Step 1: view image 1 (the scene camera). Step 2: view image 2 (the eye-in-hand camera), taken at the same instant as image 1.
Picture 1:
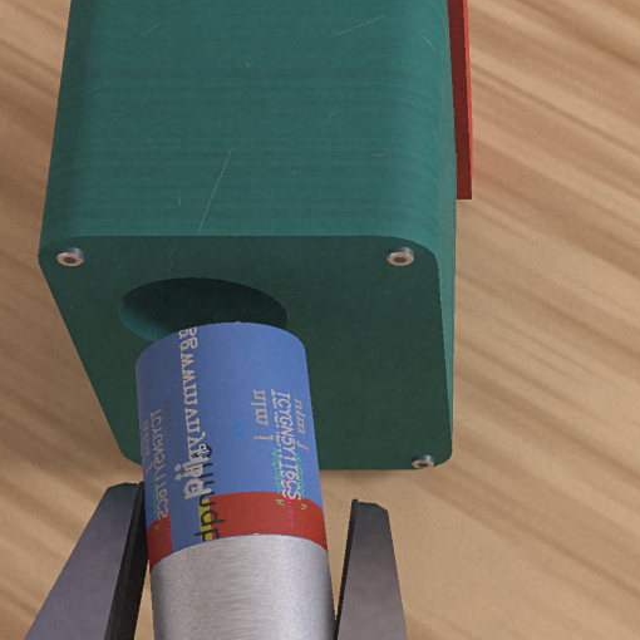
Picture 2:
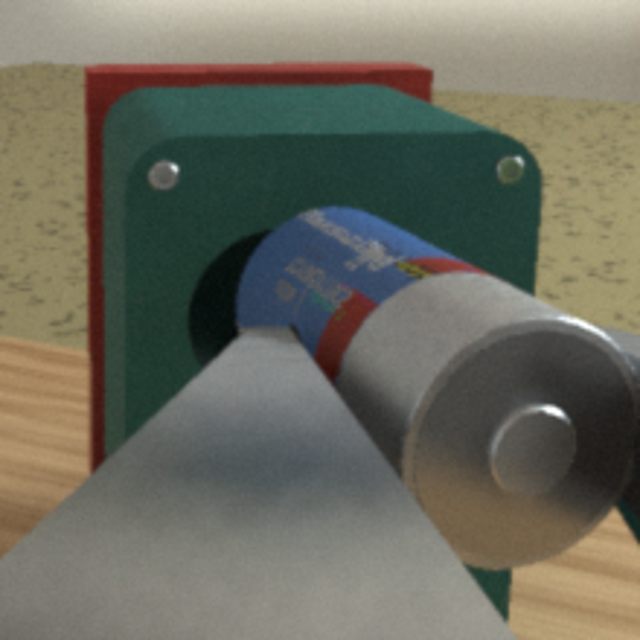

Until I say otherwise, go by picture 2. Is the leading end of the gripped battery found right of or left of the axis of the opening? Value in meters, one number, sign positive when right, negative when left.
0.0043
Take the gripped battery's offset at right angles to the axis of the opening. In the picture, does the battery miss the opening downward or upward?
It misses upward in the picture.
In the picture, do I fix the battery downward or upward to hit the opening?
Fix it downward in the picture.
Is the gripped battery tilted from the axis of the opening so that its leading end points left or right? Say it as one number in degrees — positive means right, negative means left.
-9
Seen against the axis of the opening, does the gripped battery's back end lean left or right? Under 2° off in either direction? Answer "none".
Right
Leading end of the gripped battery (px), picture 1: (220, 359)
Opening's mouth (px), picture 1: (202, 315)
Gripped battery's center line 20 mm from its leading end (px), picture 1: (231, 479)
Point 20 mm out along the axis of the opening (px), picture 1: (193, 433)
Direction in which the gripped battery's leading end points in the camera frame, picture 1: [-0.15, -0.85, 0.50]
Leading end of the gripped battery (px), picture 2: (326, 300)
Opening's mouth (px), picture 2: (279, 318)
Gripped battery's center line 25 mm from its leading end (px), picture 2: (409, 360)
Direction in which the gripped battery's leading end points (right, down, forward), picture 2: [-0.24, -0.23, 0.94]
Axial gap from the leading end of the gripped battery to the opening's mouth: 0.0102 m
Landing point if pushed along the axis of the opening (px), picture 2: (310, 279)
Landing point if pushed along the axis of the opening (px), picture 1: (225, 299)
